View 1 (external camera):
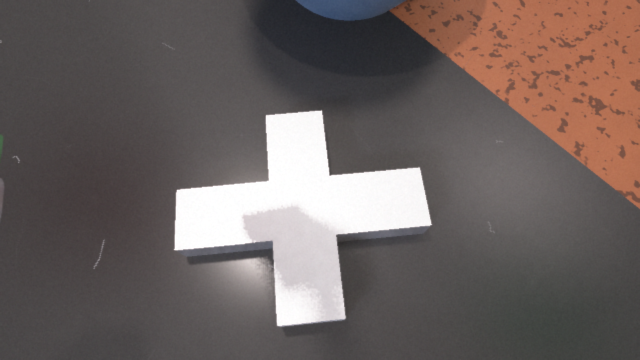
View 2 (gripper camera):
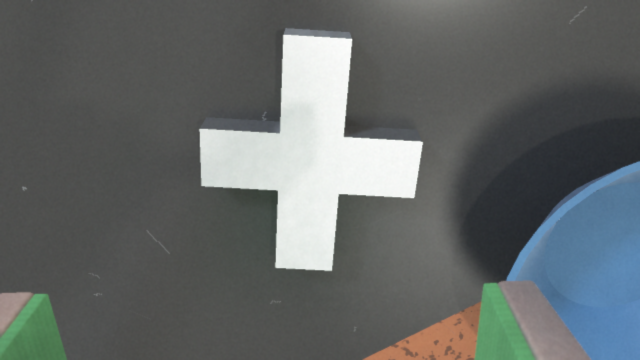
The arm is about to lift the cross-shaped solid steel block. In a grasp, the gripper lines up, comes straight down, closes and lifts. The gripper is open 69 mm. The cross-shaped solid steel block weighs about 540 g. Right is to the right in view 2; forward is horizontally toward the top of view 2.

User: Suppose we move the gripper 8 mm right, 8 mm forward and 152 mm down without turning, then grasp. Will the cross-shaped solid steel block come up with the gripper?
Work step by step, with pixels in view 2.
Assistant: Open fingertips: (234, 75) and (400, 70)
Their height above the table: 5 mm
Way in: clear.
The fingers overlap it by 10 mm from their tips.
Width at the pads: 28 mm
Once gripped, the pads press on it head-on.
Weight: about 540 g
Center of mass: (310, 157), 38 mm horizontally from the middle of where it's gripped
The pads can hold that.
Answer: Yes
